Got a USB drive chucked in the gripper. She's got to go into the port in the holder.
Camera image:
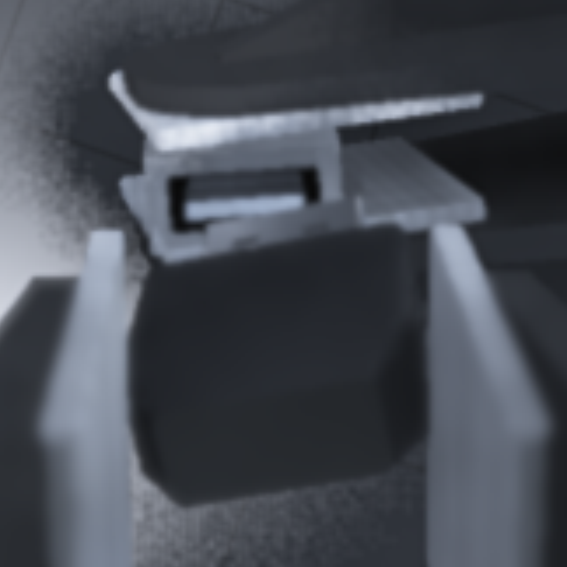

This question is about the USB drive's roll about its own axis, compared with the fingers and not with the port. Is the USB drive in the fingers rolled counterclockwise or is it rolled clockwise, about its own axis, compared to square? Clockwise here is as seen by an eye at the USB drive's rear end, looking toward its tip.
counterclockwise
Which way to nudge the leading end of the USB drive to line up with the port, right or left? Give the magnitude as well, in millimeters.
left, 3.3 mm
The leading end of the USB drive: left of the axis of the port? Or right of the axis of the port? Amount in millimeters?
right, 3.3 mm
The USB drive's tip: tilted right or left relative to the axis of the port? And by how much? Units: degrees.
right, 4°
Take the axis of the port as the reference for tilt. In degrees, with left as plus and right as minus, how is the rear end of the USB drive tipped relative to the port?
+4°
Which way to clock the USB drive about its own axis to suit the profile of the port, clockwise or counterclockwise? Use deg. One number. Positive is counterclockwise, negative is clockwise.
-8
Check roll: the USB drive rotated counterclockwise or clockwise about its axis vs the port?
counterclockwise
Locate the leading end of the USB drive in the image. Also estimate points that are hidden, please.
(288, 236)
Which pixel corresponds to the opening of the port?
(244, 200)
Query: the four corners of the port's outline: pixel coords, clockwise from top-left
(165, 175), (319, 164), (323, 224), (170, 235)
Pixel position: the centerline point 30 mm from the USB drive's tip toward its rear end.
(275, 414)
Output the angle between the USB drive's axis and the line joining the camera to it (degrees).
21°
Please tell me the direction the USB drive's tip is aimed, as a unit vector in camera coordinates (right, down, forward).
[0.05, -0.26, 0.97]
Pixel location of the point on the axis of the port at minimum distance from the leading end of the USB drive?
(245, 238)
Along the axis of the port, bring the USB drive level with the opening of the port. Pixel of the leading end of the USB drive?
(284, 197)
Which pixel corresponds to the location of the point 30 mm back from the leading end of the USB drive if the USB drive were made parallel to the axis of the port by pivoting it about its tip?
(306, 411)
